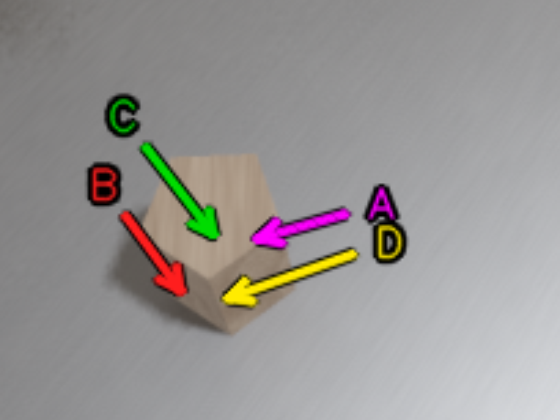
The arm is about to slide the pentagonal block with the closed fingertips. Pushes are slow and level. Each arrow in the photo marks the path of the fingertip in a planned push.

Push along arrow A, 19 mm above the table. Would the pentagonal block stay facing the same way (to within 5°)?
Yes
